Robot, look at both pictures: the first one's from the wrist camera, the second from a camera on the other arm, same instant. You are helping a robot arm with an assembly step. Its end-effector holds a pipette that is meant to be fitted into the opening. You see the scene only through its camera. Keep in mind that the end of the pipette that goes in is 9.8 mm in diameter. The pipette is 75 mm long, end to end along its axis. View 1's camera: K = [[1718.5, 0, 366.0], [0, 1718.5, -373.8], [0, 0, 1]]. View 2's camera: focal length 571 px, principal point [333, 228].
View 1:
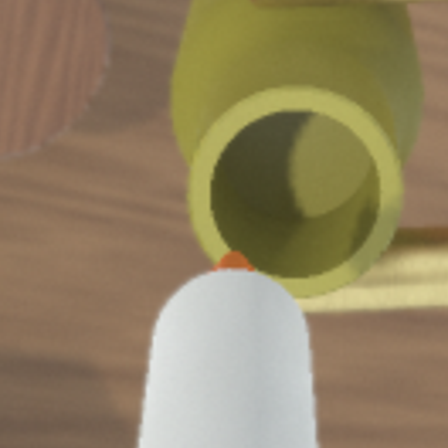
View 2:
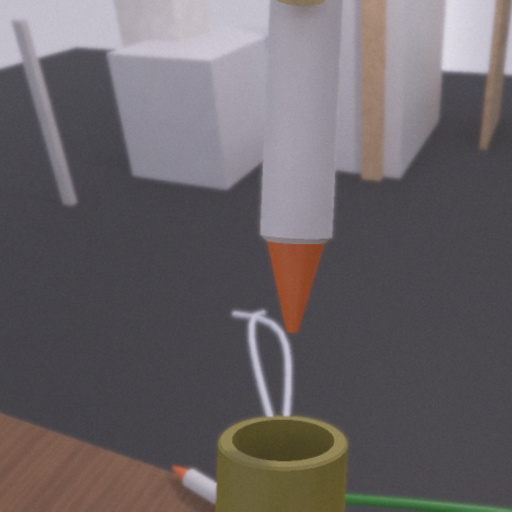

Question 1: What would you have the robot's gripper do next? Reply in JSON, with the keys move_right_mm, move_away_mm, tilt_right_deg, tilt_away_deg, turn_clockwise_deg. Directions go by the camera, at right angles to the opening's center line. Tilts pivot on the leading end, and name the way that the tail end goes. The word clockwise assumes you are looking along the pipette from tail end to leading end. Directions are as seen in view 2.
{"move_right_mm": -0.6, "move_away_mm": -5.3, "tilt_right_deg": 0, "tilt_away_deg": 2, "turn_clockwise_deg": 0}
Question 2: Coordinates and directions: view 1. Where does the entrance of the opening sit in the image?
[295, 194]
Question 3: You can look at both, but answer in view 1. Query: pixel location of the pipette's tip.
[233, 261]
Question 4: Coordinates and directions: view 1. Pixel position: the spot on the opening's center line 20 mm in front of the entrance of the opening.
[293, 278]
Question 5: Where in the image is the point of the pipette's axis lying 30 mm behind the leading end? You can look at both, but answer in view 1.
[228, 430]
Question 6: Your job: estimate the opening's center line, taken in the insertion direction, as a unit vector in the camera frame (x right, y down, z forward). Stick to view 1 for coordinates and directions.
[-0.03, -0.03, 1.00]
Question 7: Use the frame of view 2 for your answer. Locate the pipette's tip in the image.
[292, 331]
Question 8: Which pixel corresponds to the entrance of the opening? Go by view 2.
[283, 438]
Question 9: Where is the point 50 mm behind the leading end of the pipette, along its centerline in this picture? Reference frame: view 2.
[305, 36]
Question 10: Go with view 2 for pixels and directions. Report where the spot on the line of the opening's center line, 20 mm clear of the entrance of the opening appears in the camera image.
[288, 318]
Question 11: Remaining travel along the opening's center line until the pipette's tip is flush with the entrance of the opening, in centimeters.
1.7 cm
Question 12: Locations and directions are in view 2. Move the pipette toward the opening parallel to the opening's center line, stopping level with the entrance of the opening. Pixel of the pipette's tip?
[287, 426]
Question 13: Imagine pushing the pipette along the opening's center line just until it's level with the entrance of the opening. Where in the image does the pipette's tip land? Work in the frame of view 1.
[240, 193]
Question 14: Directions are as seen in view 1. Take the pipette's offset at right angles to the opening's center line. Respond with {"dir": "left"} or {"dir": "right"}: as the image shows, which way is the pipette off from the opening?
{"dir": "left"}
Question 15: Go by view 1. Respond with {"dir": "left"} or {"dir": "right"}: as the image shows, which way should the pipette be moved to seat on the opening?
{"dir": "right"}
